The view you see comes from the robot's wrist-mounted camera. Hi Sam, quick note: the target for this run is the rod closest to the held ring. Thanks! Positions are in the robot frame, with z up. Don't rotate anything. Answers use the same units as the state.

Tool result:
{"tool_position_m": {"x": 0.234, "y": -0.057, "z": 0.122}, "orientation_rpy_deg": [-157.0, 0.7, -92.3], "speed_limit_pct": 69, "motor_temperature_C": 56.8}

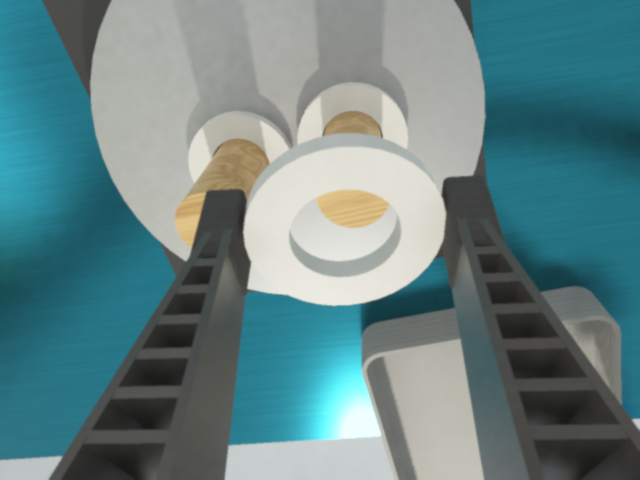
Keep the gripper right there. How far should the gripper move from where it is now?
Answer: {"x": 0.000, "y": 0.000, "z": 0.000}
